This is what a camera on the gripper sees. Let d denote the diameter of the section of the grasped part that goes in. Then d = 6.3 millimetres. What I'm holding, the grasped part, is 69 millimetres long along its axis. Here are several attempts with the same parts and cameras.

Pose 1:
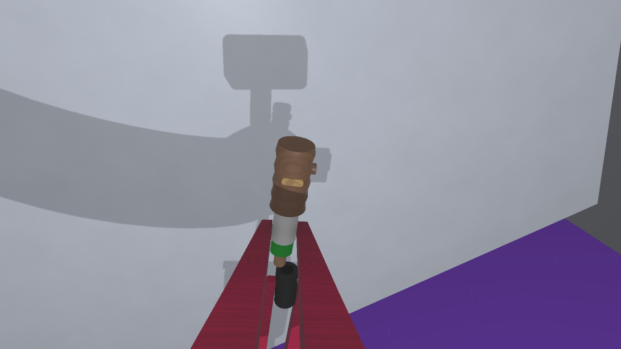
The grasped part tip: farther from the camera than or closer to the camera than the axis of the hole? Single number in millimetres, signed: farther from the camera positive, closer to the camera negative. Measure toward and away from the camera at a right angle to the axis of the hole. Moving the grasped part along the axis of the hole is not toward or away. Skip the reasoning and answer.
+0.5
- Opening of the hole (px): (287, 268)
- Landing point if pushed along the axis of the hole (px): (279, 267)

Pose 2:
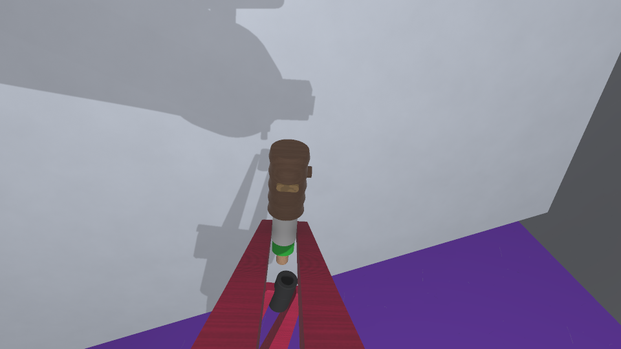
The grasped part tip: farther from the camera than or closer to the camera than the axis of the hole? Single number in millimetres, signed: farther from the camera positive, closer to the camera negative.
+1.9
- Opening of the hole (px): (287, 279)
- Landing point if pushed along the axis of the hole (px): (277, 272)

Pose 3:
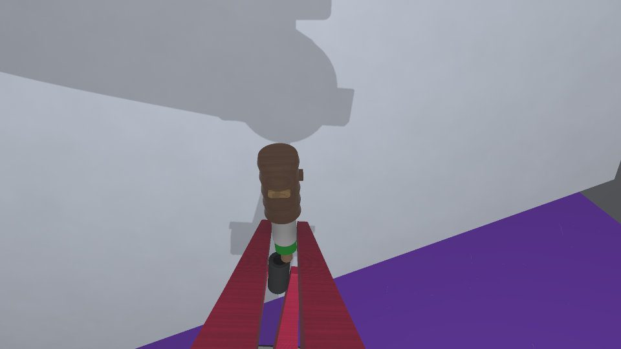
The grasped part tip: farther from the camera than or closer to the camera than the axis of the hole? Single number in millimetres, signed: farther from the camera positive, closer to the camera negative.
+0.1
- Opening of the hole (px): (279, 259)
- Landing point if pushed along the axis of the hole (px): (286, 259)

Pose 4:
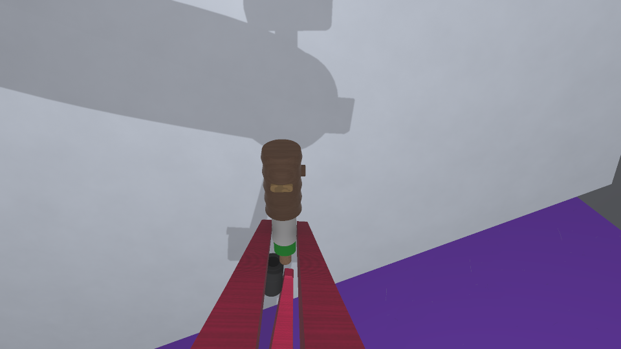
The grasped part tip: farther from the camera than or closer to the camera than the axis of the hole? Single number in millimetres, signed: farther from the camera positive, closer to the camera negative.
-0.8
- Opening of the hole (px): (273, 261)
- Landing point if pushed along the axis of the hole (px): (285, 263)

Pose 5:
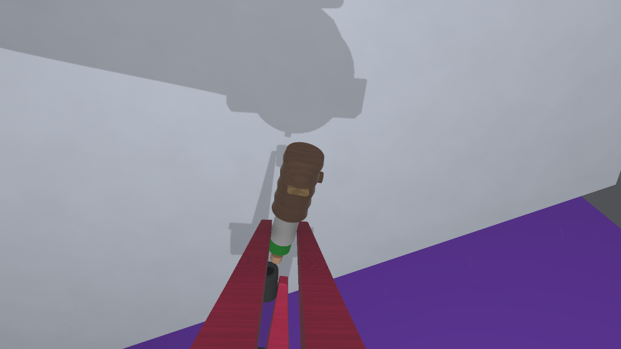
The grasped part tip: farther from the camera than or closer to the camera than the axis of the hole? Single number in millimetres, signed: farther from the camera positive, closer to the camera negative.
-1.6
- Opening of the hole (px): (267, 269)
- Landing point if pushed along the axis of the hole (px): (275, 272)

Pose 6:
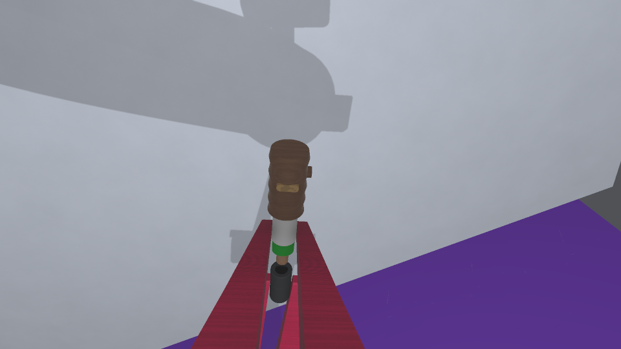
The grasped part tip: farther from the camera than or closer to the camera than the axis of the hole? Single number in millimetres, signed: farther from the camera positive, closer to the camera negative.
0.0
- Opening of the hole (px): (281, 268)
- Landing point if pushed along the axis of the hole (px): (281, 268)

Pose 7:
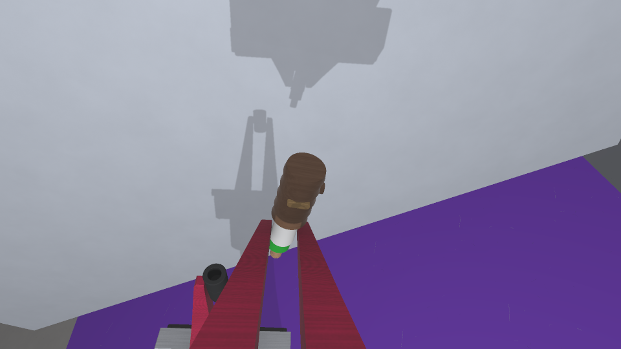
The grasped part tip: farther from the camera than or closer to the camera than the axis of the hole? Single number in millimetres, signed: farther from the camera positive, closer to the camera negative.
+3.8
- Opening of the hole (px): (214, 273)
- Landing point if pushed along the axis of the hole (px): (275, 255)

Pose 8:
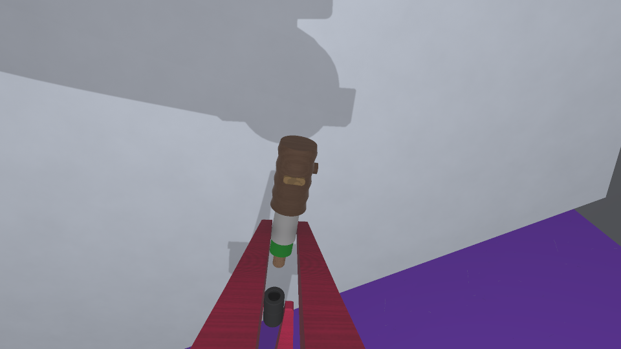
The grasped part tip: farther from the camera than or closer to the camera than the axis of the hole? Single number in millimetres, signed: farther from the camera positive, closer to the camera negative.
+1.0
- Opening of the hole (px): (274, 295)
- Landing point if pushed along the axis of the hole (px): (276, 293)
